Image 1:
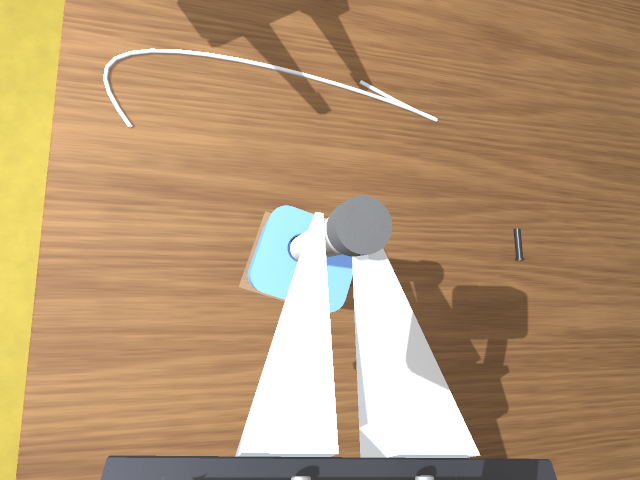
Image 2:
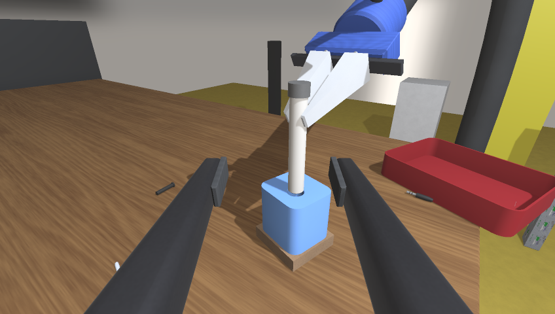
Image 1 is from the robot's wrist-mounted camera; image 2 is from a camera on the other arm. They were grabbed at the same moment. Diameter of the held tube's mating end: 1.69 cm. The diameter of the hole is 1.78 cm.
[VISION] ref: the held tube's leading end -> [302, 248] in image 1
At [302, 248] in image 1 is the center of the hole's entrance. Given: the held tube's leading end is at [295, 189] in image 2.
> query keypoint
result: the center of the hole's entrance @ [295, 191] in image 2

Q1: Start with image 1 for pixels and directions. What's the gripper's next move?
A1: It's lined up and straight, so push it straight in.
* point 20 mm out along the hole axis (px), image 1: [308, 245]
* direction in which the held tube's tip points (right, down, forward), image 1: [-0.23, 0.10, 0.97]
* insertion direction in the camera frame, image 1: [-0.23, 0.10, 0.97]
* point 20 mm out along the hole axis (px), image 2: [296, 175]
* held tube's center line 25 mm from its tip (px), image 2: [296, 169]
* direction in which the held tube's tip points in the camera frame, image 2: [0.00, 0.90, 0.43]
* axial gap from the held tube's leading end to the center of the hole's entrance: 1.9 mm
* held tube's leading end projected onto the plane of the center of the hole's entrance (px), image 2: [295, 191]
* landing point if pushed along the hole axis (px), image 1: [302, 248]
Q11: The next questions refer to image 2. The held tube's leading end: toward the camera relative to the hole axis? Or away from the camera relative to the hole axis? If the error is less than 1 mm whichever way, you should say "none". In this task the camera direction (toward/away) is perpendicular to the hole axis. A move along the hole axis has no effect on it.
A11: none
